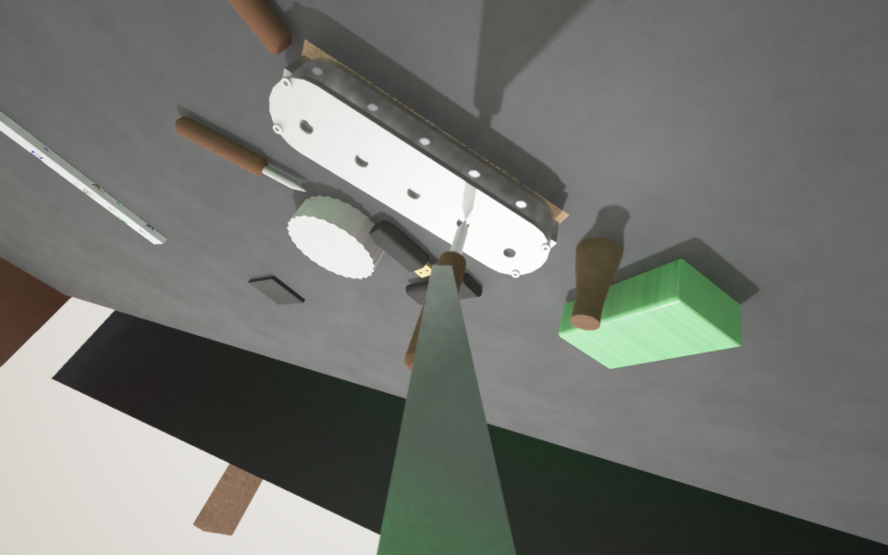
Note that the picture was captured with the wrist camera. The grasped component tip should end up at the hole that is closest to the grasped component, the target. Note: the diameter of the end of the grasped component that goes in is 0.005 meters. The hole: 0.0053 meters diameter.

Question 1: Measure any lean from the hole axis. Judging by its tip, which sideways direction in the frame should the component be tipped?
Right
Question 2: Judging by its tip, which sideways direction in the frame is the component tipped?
Left
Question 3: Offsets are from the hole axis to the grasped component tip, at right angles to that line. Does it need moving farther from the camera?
Yes.
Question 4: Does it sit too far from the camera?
No.
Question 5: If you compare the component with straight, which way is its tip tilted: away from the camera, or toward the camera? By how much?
Away from the camera, 4.7 degrees
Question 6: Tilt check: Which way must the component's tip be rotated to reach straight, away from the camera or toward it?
The tip must be rotated 4.7° toward the camera.
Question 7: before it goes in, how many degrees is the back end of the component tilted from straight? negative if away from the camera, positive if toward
+4.7°
